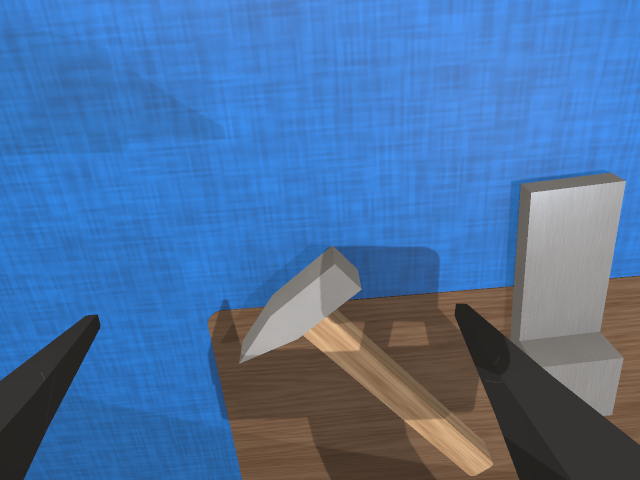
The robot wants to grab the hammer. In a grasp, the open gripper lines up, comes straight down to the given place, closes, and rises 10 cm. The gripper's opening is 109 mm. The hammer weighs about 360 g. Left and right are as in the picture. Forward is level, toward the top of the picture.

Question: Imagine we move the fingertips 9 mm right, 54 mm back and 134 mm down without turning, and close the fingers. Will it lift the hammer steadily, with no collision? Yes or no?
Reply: No

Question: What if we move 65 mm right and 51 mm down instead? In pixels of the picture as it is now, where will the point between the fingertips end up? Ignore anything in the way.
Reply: [444, 237]

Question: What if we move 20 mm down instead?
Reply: [281, 280]

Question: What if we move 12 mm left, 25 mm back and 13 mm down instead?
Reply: [249, 352]

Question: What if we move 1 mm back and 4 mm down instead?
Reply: [280, 309]

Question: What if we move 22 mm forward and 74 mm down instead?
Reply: [284, 169]

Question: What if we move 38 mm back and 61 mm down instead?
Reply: [287, 304]
